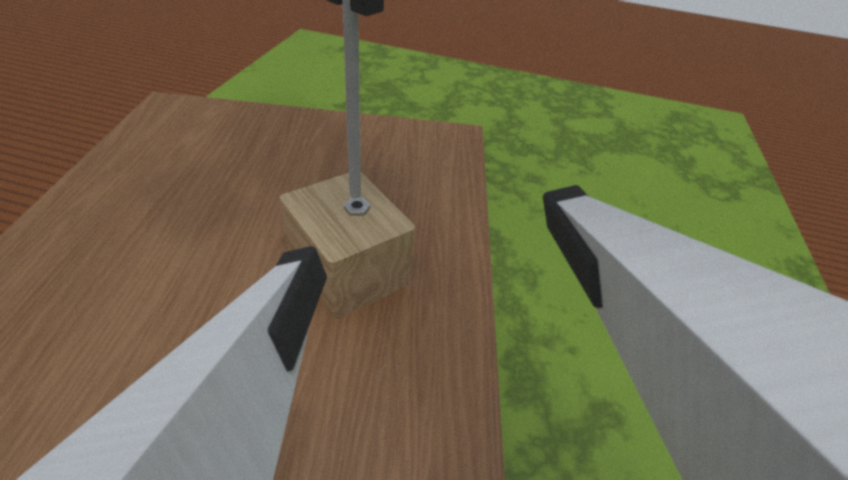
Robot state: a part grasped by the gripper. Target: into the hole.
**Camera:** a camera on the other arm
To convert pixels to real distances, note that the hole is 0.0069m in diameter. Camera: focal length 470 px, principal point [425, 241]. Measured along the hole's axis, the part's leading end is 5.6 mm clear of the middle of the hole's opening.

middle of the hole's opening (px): [357, 204]
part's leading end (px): [355, 194]
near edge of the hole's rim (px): [357, 208]
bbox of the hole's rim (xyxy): [351, 200, 363, 208]
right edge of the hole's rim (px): [363, 204]
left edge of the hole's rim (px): [351, 204]
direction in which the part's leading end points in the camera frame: [-0.08, 0.72, 0.69]
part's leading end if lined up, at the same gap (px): [357, 196]
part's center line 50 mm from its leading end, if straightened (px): [353, 115]
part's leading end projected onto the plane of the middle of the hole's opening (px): [355, 202]
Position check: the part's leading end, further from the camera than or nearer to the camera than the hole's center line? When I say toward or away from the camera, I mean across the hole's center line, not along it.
further
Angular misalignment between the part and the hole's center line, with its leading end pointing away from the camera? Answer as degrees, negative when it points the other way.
0
